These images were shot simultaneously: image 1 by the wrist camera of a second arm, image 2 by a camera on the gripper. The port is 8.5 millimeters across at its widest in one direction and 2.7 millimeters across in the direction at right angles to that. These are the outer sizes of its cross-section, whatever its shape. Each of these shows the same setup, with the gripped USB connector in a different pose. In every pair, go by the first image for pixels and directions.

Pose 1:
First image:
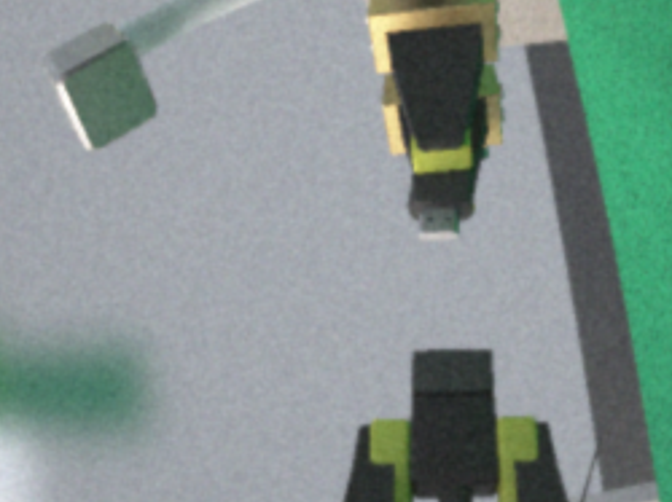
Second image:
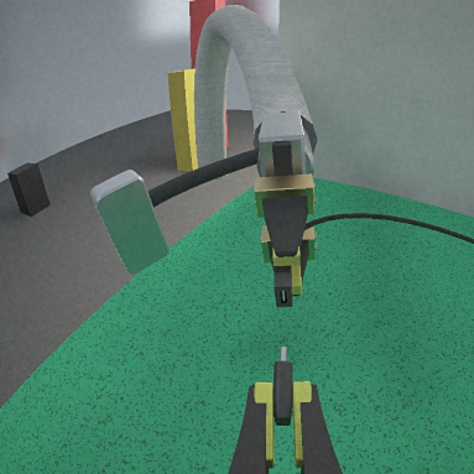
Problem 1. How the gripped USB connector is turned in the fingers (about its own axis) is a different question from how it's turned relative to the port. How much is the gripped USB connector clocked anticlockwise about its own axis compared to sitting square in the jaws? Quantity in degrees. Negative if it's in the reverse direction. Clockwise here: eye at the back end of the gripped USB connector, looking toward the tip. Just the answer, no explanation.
0
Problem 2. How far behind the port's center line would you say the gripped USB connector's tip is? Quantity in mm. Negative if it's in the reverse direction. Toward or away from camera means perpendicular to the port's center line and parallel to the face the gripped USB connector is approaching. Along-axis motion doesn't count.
0.1
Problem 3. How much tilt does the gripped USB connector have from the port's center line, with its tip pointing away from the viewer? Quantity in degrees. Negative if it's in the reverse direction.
2
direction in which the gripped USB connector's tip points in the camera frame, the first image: [-0.05, 0.68, -0.73]

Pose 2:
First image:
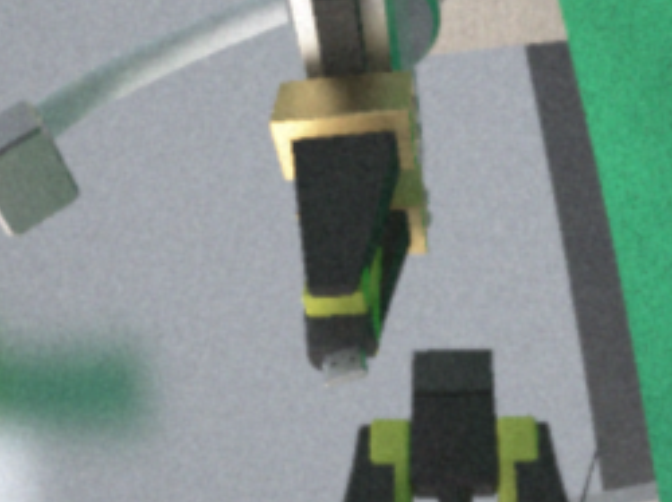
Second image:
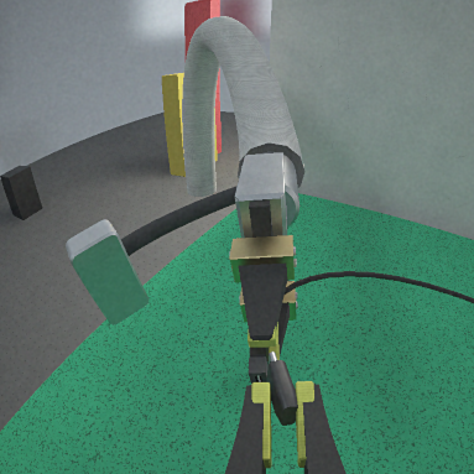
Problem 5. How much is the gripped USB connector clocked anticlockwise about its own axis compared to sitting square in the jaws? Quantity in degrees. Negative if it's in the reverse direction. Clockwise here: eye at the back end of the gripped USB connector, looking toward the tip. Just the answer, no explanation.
-7
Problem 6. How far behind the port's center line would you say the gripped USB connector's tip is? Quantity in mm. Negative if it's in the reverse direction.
9.0
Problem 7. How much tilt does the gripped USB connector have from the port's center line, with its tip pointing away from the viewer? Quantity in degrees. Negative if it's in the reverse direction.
-15
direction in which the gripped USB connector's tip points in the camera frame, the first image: [0.22, 0.45, -0.86]

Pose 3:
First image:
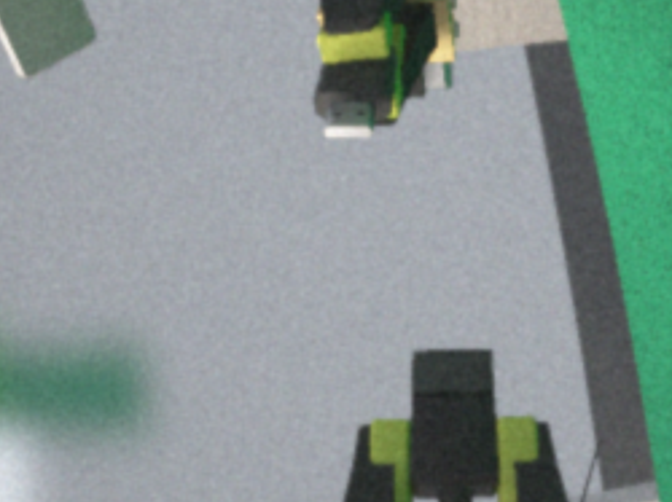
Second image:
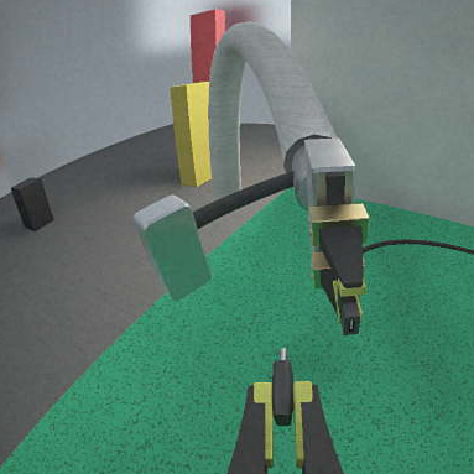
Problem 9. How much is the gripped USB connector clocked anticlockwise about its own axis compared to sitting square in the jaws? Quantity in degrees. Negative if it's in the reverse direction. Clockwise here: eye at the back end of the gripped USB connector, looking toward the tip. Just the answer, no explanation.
6
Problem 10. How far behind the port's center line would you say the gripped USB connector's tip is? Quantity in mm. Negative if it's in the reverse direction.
-28.7
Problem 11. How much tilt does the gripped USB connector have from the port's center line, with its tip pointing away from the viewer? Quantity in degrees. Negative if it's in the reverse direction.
3
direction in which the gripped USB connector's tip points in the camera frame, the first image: [0.01, 0.69, -0.72]

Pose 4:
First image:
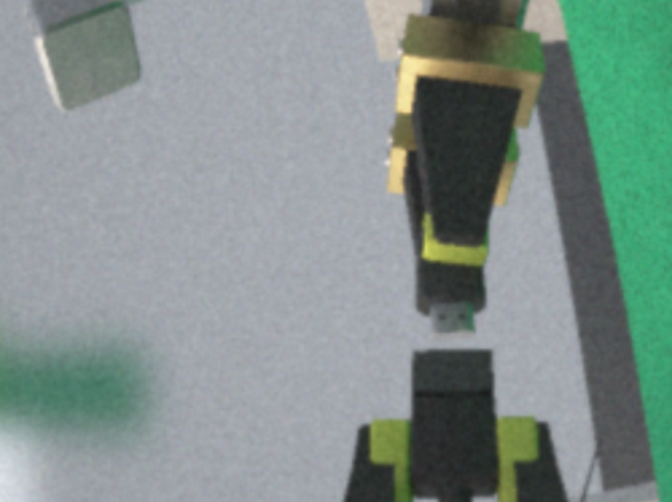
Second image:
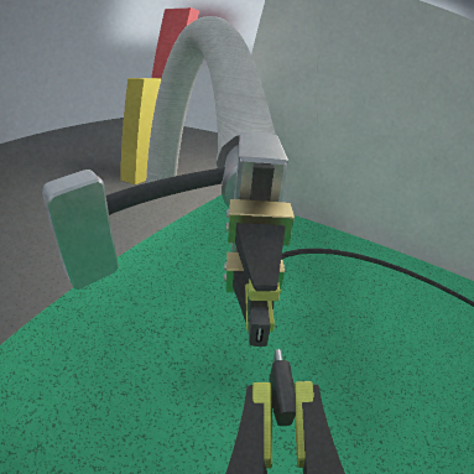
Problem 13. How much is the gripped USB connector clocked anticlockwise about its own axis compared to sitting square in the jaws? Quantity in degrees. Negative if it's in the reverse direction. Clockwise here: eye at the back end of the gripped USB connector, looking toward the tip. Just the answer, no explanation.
-10
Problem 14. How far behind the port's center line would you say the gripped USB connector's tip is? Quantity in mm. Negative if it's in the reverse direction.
5.9
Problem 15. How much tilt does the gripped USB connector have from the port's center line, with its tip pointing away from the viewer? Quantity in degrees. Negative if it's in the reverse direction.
0
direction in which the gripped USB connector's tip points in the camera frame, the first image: [0.05, 0.66, -0.75]

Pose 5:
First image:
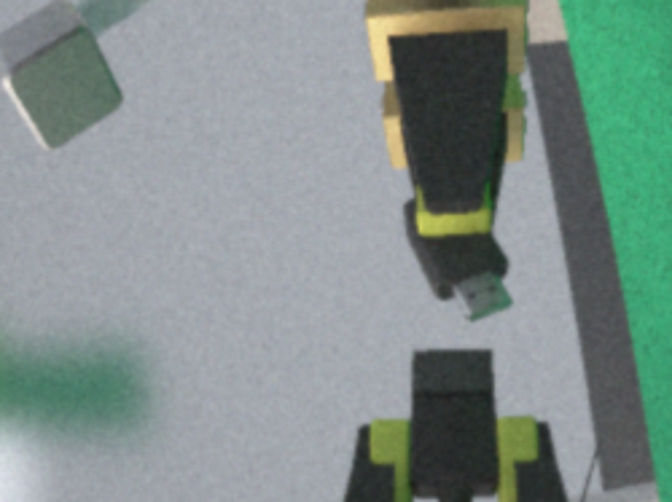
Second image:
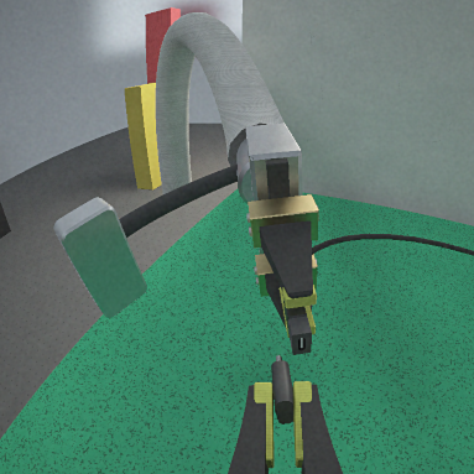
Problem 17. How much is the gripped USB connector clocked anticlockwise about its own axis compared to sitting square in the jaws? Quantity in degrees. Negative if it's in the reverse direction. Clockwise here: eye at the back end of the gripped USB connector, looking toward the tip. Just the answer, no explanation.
2
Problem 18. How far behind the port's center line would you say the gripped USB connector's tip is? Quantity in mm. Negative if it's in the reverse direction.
-9.3
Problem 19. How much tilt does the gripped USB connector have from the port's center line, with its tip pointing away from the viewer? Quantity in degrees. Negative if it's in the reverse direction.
3
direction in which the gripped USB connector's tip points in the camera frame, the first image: [0.38, 0.64, -0.67]

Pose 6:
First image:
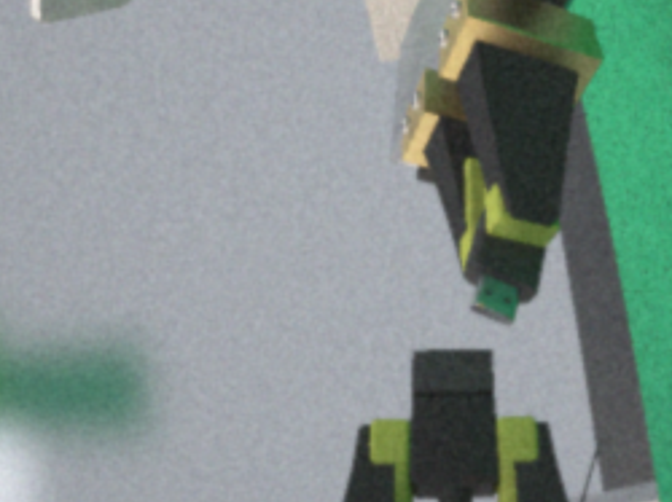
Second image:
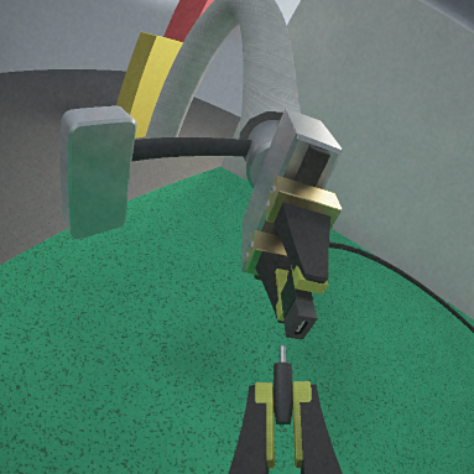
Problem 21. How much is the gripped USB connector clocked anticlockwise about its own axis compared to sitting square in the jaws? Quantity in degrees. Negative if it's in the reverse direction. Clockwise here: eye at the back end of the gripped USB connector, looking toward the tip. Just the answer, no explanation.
0
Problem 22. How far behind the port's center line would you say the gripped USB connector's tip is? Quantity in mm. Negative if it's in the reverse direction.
-5.1
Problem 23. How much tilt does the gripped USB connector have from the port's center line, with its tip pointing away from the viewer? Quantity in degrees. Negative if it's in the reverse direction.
-1
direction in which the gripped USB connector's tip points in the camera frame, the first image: [-0.23, 0.64, -0.73]
